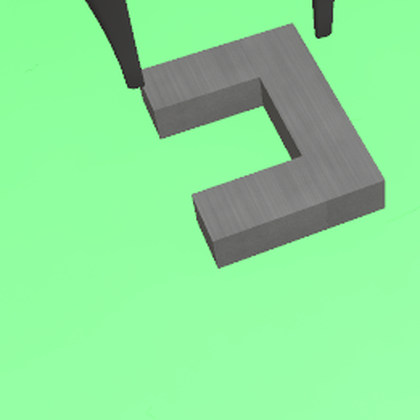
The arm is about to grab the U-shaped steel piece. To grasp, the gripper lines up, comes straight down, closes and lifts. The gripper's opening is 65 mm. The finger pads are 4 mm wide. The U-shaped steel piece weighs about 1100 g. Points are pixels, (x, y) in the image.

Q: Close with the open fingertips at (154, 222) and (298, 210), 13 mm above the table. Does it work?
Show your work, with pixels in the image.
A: Way in: a finger hits the U-shaped steel piece at (308, 200).
Answer: No.
